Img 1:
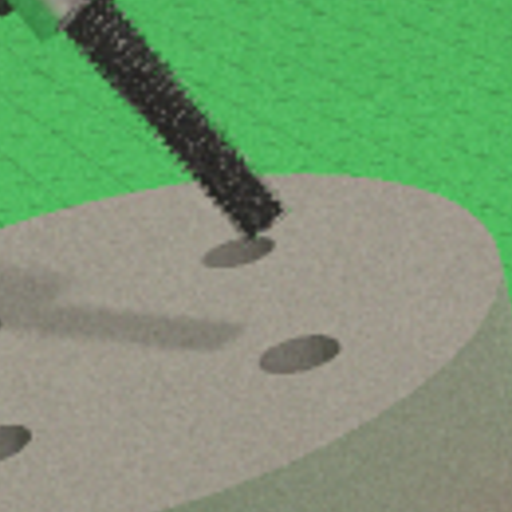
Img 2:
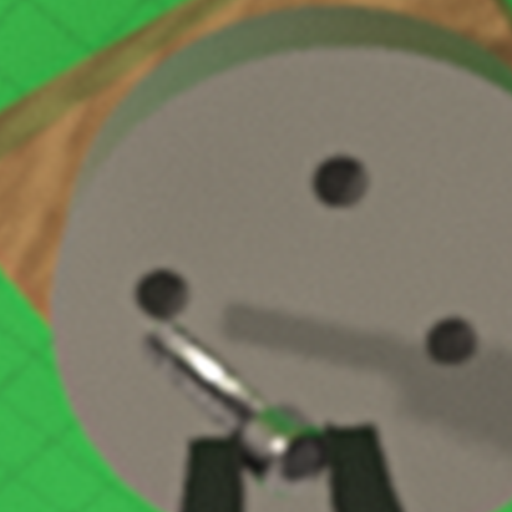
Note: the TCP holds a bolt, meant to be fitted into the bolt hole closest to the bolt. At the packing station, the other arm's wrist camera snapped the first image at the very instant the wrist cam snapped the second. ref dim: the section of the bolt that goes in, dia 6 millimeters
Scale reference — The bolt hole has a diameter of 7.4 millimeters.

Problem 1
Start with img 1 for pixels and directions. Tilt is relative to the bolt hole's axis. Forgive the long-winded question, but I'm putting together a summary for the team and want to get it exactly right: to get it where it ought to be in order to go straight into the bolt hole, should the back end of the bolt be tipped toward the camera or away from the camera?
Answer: Toward
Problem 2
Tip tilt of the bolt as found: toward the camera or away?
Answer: As found, the tip is tilted 20° toward the camera.
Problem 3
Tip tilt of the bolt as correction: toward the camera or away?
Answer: As correction, the tip should be tilted 20° away from the camera.
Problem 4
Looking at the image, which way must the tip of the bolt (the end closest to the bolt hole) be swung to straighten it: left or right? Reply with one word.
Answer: left
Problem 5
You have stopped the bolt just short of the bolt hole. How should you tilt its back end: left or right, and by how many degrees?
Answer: Right, 26°
